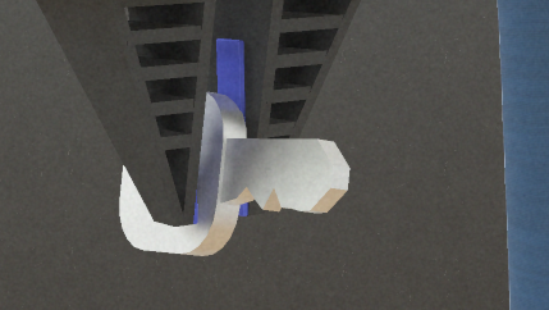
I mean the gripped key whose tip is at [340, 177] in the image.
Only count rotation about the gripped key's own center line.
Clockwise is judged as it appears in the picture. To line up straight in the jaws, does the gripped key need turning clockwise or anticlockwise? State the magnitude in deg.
13° anticlockwise
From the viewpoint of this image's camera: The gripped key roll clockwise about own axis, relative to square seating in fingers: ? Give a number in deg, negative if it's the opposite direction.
13
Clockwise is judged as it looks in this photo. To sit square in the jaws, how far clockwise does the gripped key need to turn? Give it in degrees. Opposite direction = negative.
-13
